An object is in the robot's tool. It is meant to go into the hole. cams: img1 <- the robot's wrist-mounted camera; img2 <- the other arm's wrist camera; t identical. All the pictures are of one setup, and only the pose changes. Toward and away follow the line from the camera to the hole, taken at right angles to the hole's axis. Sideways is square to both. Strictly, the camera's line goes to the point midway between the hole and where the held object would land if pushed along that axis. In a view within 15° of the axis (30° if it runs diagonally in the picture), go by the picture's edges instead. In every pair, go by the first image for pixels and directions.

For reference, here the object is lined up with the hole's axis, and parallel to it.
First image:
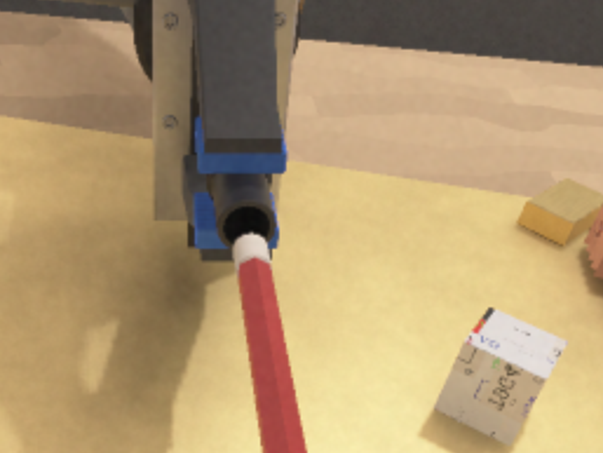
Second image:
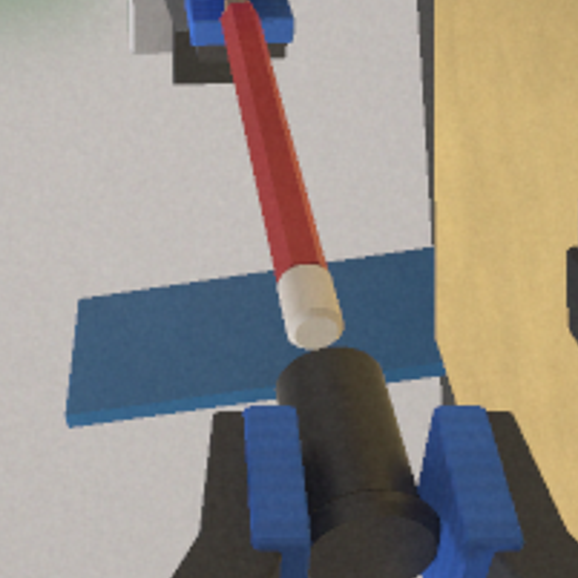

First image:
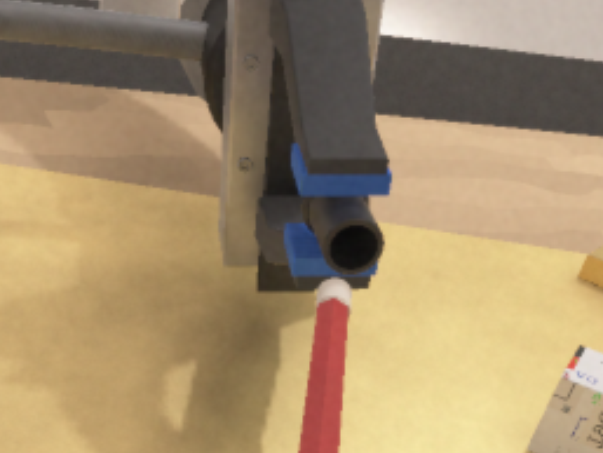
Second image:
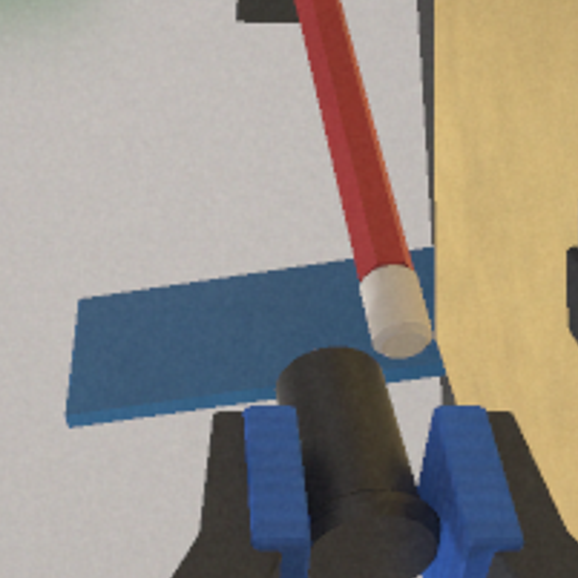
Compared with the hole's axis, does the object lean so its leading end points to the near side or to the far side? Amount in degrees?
Far side, 5.8 deg
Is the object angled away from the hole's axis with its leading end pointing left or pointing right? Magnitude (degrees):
Right, 10.5 deg
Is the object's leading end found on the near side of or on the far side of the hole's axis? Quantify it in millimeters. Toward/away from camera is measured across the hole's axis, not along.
Far side, 8 mm
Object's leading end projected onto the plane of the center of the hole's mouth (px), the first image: (332, 287)
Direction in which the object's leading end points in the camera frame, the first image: [0.20, -0.53, 0.82]

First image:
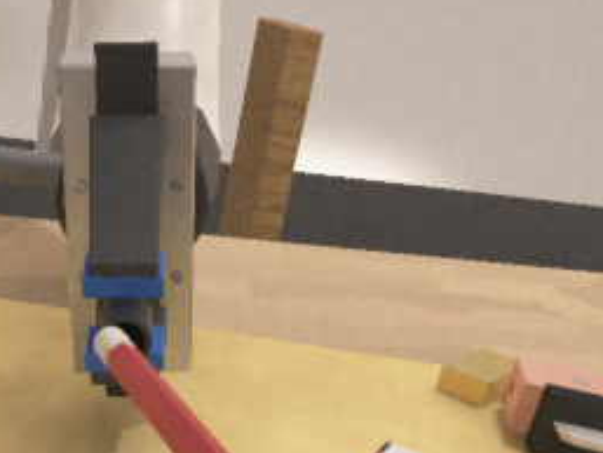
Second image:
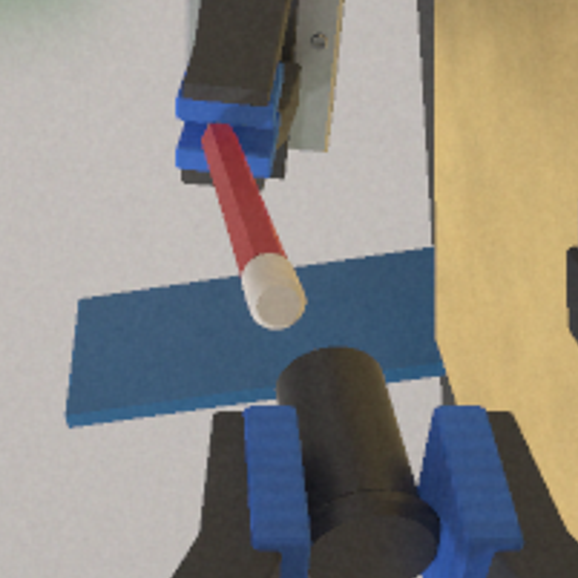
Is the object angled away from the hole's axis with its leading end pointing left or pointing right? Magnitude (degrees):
Left, 19.3 deg
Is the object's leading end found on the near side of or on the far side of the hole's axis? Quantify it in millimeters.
Near side, 5 mm
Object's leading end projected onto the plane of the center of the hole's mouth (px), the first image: (110, 323)
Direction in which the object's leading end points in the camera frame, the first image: [-0.34, -0.41, 0.85]

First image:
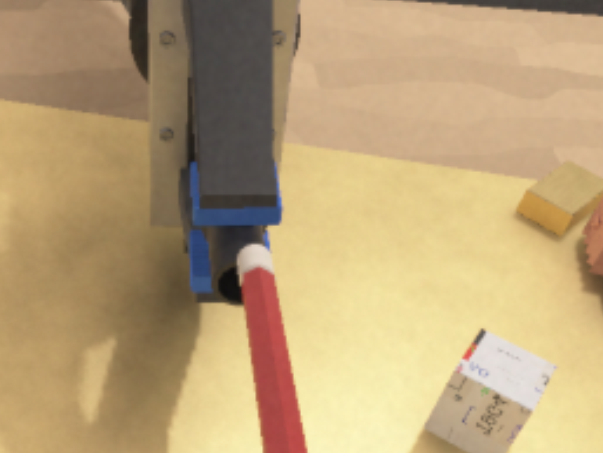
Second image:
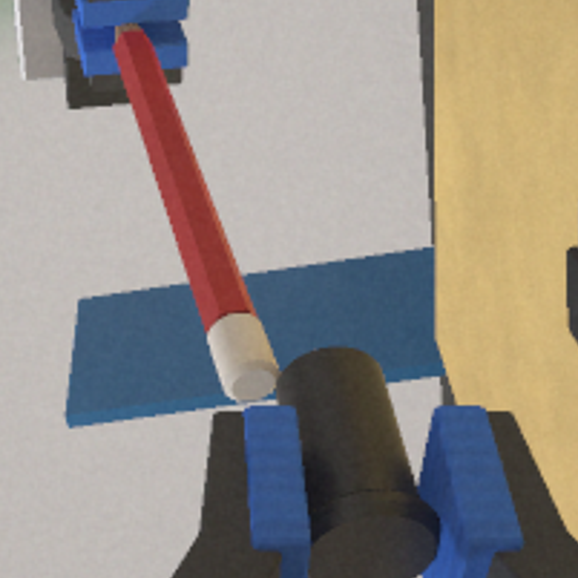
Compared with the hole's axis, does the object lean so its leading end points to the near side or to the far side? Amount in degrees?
Far side, 7.8 deg
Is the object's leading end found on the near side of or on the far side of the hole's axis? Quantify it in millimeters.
Near side, 10 mm
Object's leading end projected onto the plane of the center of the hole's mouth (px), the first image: (253, 251)
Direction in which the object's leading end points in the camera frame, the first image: [0.00, -0.61, 0.79]

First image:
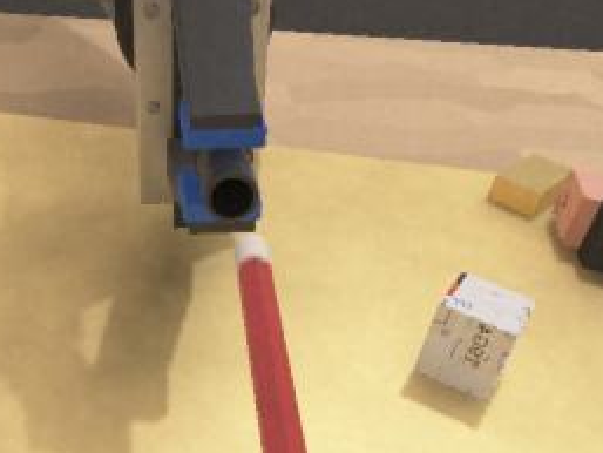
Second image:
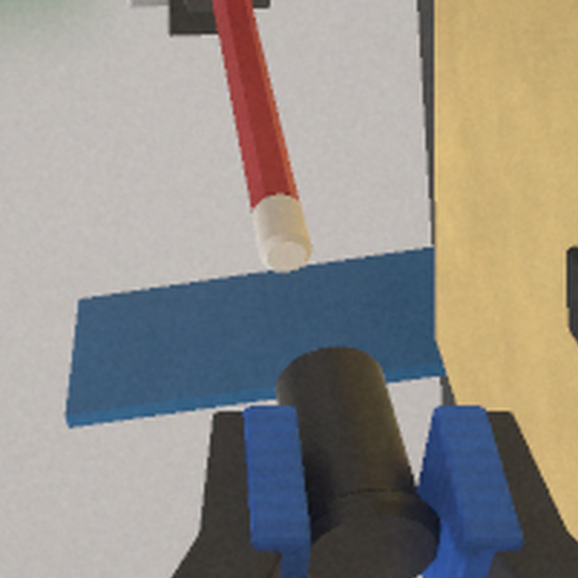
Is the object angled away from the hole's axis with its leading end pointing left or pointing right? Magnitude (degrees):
Right, 2.0 deg
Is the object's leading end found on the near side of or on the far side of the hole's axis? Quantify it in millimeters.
Near side, 1 mm
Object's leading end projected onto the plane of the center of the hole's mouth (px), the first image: (236, 193)
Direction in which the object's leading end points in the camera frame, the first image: [-0.01, -0.63, 0.78]
